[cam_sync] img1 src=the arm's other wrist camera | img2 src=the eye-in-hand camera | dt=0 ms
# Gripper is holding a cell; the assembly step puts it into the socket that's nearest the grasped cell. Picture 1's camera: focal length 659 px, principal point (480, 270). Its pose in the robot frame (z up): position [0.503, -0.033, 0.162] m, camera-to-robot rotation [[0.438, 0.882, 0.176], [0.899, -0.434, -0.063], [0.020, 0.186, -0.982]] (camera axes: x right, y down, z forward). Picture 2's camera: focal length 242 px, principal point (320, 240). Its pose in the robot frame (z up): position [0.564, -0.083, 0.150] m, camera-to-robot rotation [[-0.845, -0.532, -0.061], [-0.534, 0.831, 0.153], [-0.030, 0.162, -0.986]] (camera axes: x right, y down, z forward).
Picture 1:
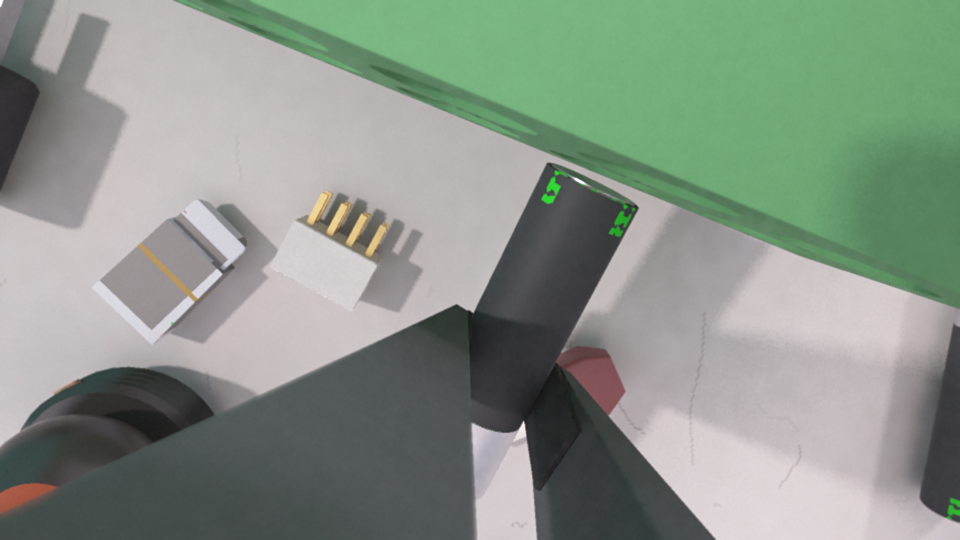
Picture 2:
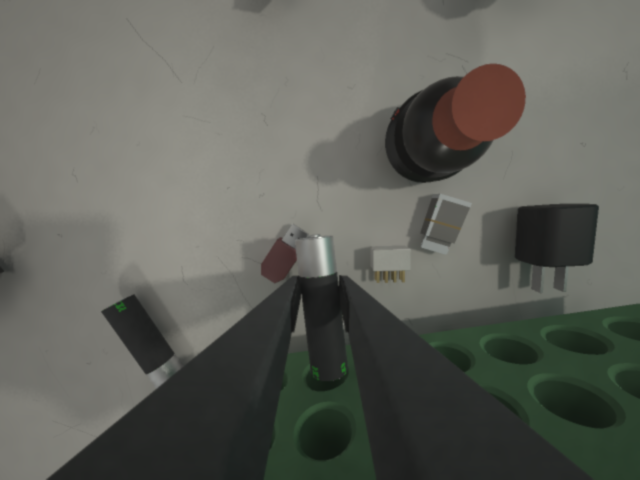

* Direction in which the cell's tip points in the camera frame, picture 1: [0.42, -0.87, -0.26]
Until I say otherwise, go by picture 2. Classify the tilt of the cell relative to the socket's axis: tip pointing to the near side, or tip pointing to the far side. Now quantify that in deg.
5.5° to the near side
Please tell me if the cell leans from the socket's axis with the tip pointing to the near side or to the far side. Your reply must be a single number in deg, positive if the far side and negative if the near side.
-5.5
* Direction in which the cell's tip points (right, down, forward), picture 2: [0.12, 0.99, 0.05]
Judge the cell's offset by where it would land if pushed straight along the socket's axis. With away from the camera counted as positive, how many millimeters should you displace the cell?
2.1 mm
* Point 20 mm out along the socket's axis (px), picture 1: (566, 275)
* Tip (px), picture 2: (329, 369)
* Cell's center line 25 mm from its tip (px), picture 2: (323, 319)
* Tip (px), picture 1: (593, 183)
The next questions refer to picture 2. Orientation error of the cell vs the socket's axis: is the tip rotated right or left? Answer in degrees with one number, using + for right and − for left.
-3.9
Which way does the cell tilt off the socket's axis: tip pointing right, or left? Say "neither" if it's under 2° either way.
Left
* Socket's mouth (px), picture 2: (325, 372)
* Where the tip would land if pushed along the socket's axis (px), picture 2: (330, 374)
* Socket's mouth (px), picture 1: (610, 174)
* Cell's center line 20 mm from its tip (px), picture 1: (543, 280)
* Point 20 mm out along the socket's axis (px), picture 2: (318, 335)
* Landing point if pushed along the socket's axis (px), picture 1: (599, 169)
